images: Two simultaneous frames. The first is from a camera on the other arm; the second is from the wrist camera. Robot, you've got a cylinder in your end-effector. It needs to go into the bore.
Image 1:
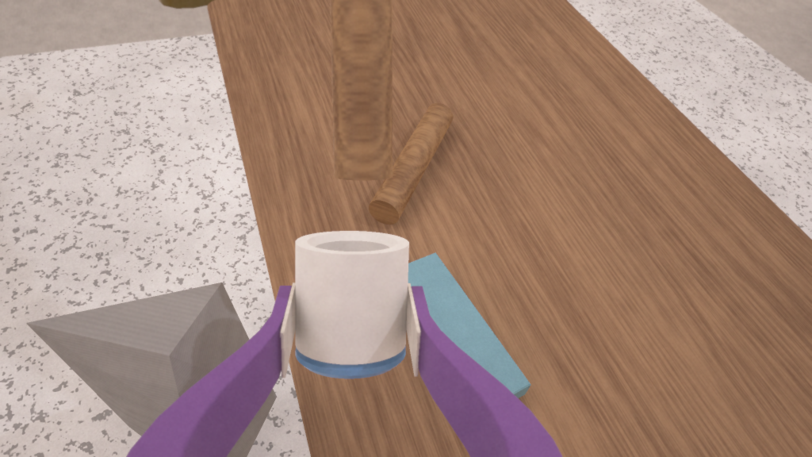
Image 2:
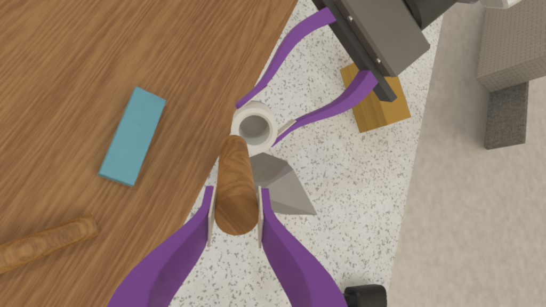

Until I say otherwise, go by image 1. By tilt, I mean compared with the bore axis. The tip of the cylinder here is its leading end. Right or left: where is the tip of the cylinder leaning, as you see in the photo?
right

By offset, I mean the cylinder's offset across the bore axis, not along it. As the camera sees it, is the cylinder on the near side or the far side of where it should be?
the far side

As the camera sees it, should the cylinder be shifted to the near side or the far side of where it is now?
the near side

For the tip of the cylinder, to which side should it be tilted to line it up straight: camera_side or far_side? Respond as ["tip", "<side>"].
["tip", "camera_side"]

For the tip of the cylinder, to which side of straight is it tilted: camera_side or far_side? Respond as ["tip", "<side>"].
["tip", "far_side"]

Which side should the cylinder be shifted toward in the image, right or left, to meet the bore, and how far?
Left, 3 mm

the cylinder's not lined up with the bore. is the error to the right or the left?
to the right
